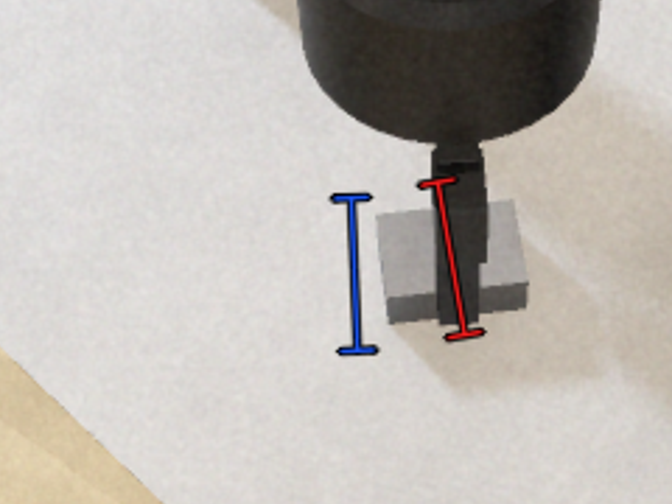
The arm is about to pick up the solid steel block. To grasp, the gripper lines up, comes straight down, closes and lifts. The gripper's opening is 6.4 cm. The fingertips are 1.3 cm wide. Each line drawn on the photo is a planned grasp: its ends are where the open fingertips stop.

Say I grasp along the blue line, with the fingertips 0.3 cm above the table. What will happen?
The fingers miss it, and close on air.
